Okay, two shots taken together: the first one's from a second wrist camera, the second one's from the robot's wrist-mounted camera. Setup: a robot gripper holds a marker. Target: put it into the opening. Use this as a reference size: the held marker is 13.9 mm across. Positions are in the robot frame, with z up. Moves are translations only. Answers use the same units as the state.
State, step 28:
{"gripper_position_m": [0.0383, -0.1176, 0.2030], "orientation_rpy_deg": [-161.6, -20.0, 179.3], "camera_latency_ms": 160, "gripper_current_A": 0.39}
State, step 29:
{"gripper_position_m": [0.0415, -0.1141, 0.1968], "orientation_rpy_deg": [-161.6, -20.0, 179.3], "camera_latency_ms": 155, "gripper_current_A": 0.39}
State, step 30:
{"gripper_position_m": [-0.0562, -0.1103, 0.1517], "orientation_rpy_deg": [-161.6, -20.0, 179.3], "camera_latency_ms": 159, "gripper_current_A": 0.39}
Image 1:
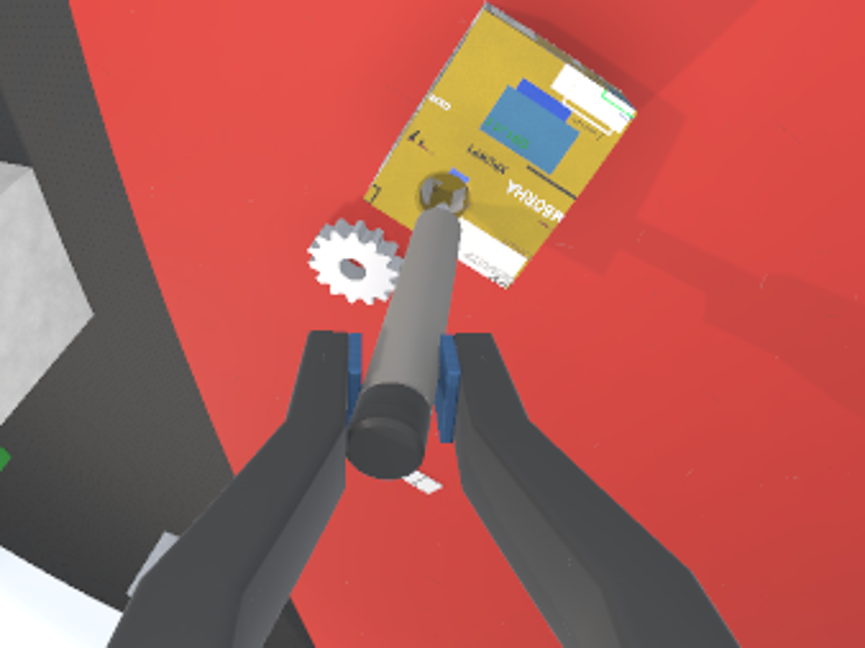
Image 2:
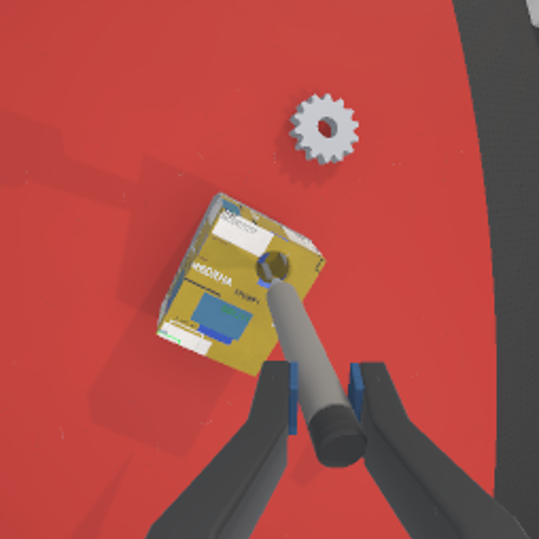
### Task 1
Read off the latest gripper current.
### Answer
0.39 A
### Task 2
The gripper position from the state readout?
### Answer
[-0.0562, -0.1103, 0.1517]
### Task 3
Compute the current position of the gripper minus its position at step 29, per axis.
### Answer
[-0.0977, 0.0038, -0.0451]
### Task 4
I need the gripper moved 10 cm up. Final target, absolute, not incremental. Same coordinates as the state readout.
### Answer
[-0.0562, -0.1103, 0.2517]
